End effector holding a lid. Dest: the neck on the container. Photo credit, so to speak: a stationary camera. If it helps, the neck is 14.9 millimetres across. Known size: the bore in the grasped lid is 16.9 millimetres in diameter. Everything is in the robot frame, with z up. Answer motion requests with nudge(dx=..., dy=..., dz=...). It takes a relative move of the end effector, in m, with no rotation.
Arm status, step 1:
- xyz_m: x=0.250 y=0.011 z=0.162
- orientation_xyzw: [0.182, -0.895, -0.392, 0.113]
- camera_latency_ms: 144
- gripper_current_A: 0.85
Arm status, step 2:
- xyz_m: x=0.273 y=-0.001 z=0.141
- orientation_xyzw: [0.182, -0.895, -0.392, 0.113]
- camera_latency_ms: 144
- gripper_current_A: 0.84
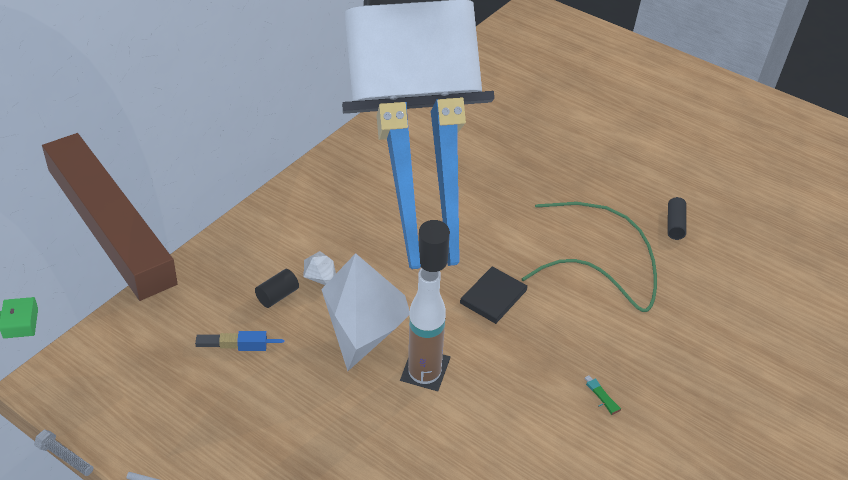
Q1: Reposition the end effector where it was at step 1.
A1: nudge(dx=-0.023, dy=0.012, dz=0.021)

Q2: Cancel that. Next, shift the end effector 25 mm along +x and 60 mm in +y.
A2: nudge(dx=0.025, dy=0.060, dz=0.000)
